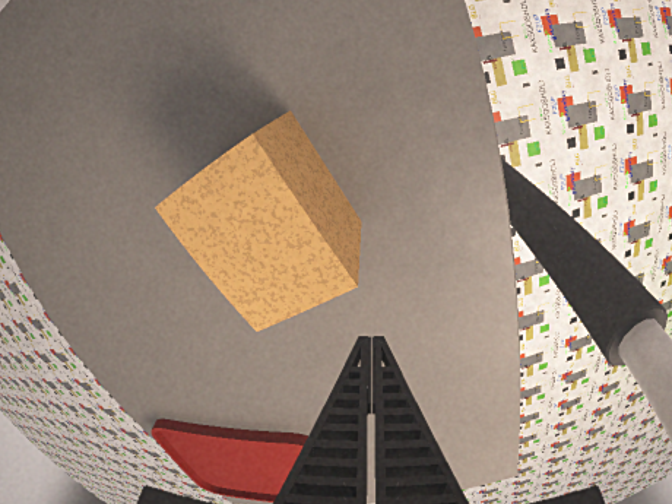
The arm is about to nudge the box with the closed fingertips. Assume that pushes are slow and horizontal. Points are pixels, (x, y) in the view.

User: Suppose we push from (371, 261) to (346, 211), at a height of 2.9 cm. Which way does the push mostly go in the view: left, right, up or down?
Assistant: up

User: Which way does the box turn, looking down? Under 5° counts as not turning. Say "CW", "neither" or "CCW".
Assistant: CCW
